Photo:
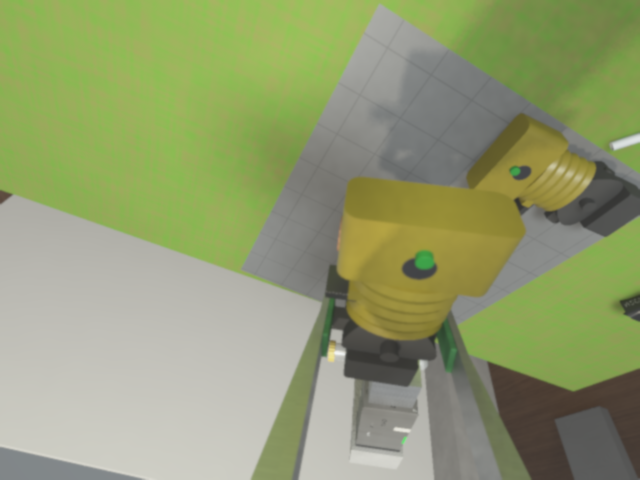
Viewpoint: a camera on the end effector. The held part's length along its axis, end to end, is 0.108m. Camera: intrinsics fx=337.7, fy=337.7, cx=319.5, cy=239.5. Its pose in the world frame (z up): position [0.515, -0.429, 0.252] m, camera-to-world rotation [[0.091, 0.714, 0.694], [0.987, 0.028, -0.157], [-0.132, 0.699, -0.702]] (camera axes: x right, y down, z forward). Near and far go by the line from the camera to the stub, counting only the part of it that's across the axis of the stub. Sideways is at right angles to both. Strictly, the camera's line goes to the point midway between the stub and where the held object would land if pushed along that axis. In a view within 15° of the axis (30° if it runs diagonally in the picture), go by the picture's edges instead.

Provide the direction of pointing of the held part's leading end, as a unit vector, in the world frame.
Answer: [0.99, -0.13, 0.00]

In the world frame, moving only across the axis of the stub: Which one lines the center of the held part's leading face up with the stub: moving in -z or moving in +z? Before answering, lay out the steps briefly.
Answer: Move right ≈ 11.4 mm, along [0.07, 0.97, 0.24]
Move away from the camera ≈ -0.2 mm, along [0.02, 0.24, -0.97]
z: 11.4 × 0.24 + -0.2 × -0.97 = 2.9 mm
So: +z

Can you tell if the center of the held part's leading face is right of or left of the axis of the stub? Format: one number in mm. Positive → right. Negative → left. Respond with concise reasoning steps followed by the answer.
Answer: Leading end at [376, 359], stub at [396, 369]
Gap along the axis ≈ 3.1 mm
Pushed straight on, it lands at [376, 362]
Its miss has a component of 22.0 px left
Scale that way ≈ 1.92 px/mm
Offset = 22.0 / 1.92 = 11.5 mm
So: -11.5

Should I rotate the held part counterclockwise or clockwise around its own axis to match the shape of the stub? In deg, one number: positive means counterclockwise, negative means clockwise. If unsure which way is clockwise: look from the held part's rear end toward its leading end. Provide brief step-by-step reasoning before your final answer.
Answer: Across its leading end, its midline runs from [345, 354] to [408, 364]
Matched to the stub, that would run from [345, 355] to [408, 364]
So it's rolled about 1° clockwise
So: 1

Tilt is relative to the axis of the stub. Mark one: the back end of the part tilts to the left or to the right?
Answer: right

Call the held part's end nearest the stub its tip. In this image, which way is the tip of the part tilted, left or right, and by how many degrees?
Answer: Left, 4 degrees

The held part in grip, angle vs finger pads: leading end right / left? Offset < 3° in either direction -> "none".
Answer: Left
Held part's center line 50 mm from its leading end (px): [394, 308]
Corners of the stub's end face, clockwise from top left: [373, 353], [419, 358], [422, 387], [372, 381]
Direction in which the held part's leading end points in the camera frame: [-0.04, 0.70, 0.71]
